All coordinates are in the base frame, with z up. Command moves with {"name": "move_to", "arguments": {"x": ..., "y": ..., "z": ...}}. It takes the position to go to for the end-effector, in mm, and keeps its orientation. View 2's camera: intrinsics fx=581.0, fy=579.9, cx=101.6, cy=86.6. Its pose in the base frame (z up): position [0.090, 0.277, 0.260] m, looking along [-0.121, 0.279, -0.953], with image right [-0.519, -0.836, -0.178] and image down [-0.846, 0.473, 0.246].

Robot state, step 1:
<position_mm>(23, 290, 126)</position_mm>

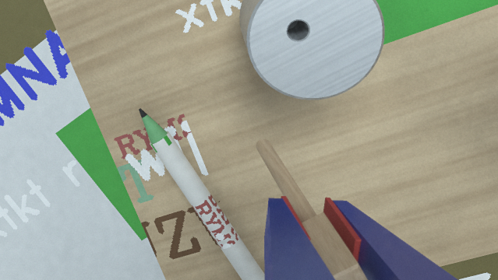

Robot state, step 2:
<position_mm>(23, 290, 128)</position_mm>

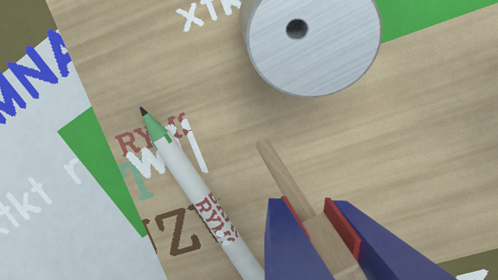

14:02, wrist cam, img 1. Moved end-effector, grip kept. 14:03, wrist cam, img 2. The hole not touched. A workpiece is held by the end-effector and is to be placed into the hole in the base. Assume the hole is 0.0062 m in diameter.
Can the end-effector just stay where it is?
{"name": "move_to", "arguments": {"x": 23, "y": 290, "z": 128}}
